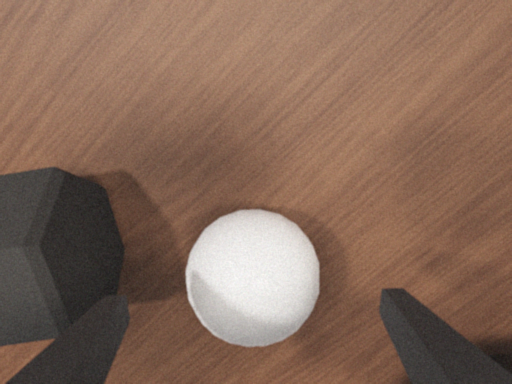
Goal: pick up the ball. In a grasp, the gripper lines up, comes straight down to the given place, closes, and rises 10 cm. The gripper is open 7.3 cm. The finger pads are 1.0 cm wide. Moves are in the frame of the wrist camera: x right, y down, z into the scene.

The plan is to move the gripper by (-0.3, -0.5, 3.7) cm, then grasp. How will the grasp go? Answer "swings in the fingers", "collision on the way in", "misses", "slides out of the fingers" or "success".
success

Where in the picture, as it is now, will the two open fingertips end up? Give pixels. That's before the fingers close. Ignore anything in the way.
(154, 263) and (338, 259)

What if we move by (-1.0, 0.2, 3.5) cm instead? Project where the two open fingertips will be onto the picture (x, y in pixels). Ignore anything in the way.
(136, 283) and (323, 278)

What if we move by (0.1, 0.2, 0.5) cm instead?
(136, 307) and (376, 300)

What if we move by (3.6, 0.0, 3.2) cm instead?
(254, 279) and (445, 274)
